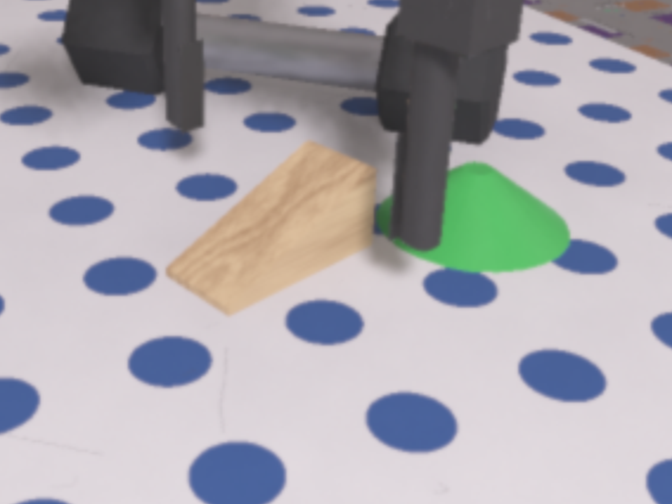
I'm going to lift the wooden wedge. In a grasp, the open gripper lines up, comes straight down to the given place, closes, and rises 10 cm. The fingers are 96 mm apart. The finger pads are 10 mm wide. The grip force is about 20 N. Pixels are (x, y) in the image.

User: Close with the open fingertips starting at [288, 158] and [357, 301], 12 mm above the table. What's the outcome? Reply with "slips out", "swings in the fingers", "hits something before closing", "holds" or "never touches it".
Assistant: holds
